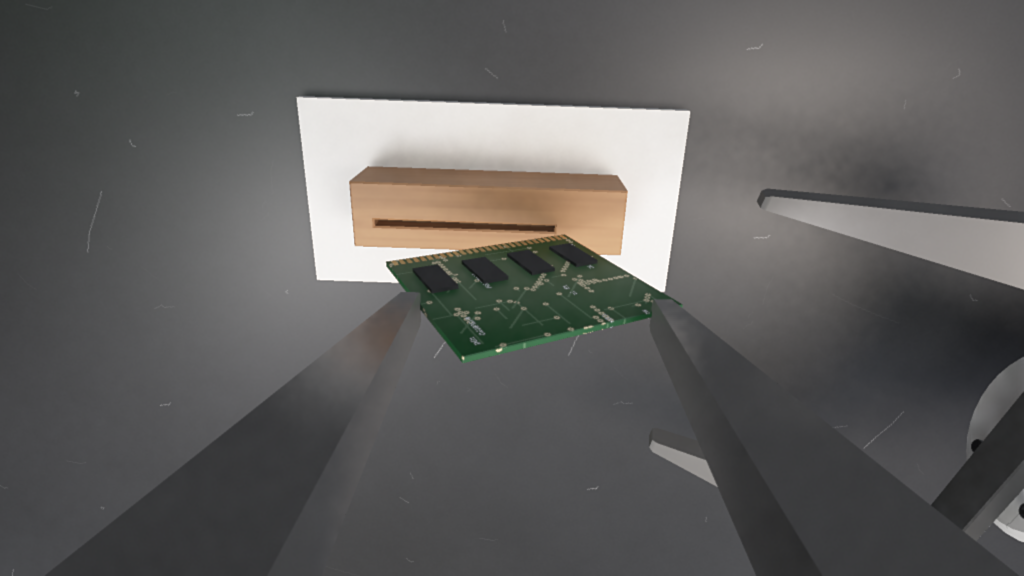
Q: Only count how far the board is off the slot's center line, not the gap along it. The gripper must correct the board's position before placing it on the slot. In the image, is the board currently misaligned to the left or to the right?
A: To the right
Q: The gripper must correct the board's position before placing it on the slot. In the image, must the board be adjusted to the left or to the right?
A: To the left
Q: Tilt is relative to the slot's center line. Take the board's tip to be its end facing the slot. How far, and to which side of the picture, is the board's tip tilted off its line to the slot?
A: 28° to the left
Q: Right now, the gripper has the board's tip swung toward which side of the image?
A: Left
